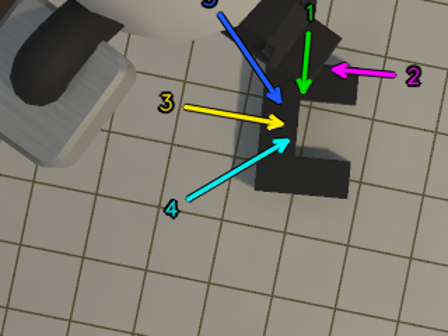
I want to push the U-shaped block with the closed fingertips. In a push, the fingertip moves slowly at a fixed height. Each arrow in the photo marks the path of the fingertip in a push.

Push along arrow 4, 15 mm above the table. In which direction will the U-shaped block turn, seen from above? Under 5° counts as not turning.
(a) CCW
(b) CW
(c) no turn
a
